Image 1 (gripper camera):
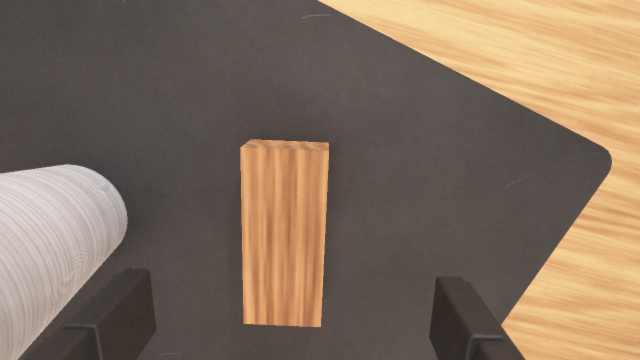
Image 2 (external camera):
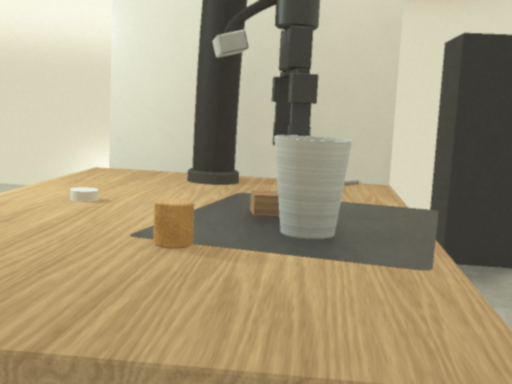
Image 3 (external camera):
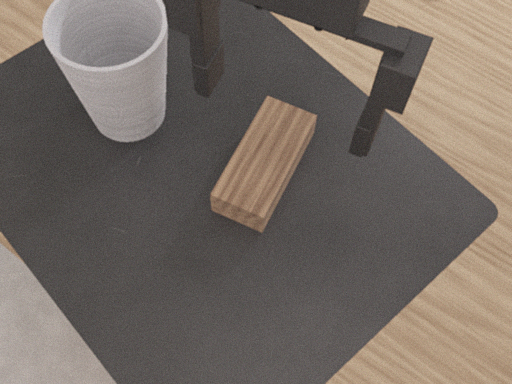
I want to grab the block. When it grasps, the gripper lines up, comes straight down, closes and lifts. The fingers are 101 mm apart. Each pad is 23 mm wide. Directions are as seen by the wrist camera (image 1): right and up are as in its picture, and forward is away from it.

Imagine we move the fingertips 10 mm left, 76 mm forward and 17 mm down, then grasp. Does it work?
Yes
